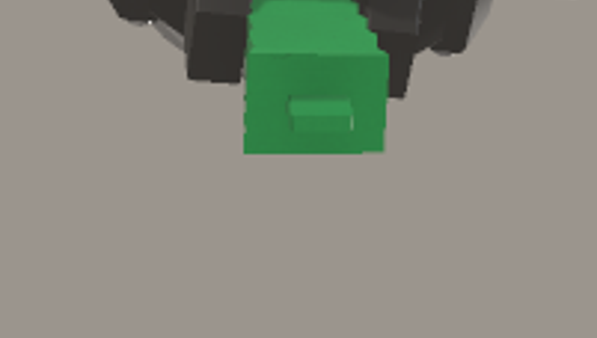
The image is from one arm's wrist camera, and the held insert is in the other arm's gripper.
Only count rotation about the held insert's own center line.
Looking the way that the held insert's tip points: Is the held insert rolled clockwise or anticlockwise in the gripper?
Clockwise
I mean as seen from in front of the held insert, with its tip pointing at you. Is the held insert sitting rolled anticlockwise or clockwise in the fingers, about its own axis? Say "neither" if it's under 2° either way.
Anticlockwise
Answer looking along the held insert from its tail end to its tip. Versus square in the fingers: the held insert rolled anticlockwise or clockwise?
Clockwise
